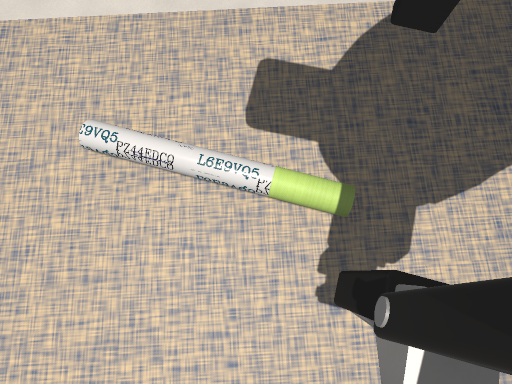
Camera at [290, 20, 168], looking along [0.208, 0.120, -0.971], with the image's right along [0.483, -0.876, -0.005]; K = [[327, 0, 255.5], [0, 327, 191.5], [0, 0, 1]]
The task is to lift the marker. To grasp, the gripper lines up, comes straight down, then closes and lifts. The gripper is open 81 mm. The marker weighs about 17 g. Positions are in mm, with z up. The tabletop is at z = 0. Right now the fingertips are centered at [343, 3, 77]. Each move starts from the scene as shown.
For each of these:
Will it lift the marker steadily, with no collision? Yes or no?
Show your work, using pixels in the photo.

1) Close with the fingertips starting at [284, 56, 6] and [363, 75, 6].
Open fingertips: [186, 247] and [232, 102]
Their height above the table: 6 mm
Way in: clear.
The fingers overlap it by 10 mm from their tips.
Width at the pads: 15 mm
Once gripped, the pads press on it head-on.
Weight: about 17 g
Center of mass: [216, 167], 3 mm horizontally from the middle of where it's gripped
The pads can hold that.
Answer: Yes

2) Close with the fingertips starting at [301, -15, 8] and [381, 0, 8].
Open fingertips: [333, 288] and [372, 135]
Their height above the table: 8 mm
Way in: clear.
The fingers overlap it by 8 mm from their tips.
Width at the pads: 15 mm
Once gripped, the pads press on it about 5° from head-on.
Weight: about 17 g
Center of mass: [216, 167], 69 mm horizontally from the middle of where it's gripped
The pads can hold that.
Answer: Yes
